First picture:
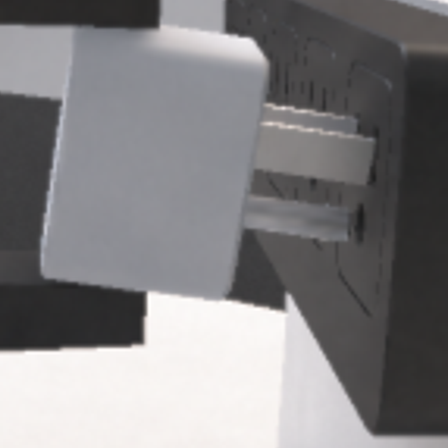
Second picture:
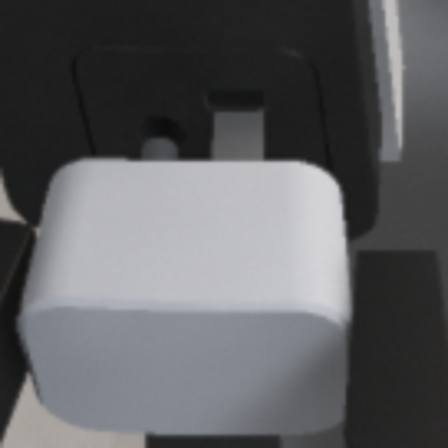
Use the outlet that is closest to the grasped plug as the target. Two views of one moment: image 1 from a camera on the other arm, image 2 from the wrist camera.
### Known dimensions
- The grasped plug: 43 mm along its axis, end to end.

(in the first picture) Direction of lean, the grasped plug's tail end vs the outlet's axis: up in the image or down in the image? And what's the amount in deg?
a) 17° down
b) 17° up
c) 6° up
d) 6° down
c
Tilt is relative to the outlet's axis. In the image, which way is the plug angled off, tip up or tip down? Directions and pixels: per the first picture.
Tip down
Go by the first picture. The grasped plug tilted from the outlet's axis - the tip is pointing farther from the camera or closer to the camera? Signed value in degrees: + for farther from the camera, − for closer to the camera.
1
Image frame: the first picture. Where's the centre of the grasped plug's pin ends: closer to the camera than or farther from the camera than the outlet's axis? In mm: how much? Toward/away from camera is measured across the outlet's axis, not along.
Closer, 1.6 mm
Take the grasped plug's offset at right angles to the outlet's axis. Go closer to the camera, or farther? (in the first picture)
Farther.
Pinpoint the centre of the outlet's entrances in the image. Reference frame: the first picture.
(362, 184)
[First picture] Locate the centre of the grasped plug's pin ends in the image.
(357, 186)
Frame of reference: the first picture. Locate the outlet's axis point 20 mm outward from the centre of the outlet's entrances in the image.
(223, 179)
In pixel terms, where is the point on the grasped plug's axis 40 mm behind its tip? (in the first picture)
(76, 144)
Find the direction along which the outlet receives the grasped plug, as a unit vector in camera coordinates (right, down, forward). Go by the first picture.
[1.00, 0.03, 0.05]
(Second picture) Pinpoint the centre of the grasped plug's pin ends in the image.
(204, 148)
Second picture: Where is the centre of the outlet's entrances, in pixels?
(203, 135)
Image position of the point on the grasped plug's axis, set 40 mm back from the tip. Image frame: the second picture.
(190, 361)
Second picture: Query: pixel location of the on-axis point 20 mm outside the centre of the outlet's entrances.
(178, 230)
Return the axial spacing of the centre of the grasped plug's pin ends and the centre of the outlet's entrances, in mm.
1.1 mm
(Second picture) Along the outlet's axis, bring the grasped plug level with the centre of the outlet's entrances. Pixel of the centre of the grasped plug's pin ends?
(205, 143)
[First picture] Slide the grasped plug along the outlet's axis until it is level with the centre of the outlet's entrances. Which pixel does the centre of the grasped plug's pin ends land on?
(364, 186)
